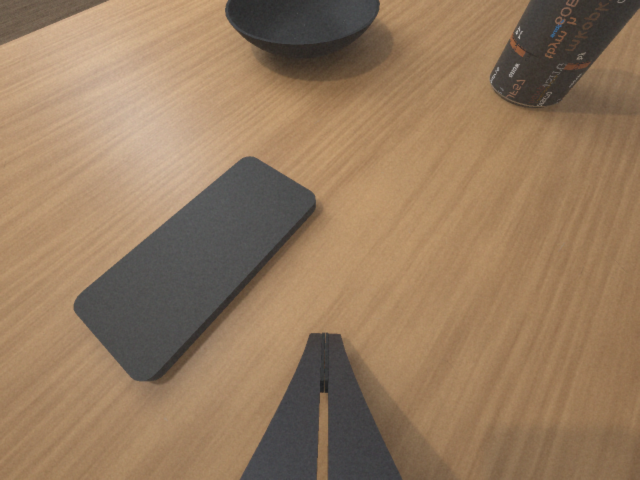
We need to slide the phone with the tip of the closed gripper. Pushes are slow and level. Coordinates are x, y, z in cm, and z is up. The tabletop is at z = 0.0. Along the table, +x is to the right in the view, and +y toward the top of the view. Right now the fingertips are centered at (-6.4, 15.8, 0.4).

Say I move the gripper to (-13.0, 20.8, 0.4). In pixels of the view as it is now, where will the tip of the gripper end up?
(220, 255)

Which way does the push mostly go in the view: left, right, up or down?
left

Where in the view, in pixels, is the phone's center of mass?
(209, 248)

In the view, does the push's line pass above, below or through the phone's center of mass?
Through it

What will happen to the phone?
It slides along with almost no turn.

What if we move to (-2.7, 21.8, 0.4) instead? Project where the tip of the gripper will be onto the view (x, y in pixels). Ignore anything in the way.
(381, 239)

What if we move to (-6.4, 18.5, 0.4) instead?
(324, 288)

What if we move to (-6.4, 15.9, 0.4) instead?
(325, 335)

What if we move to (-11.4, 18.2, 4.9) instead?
(212, 266)
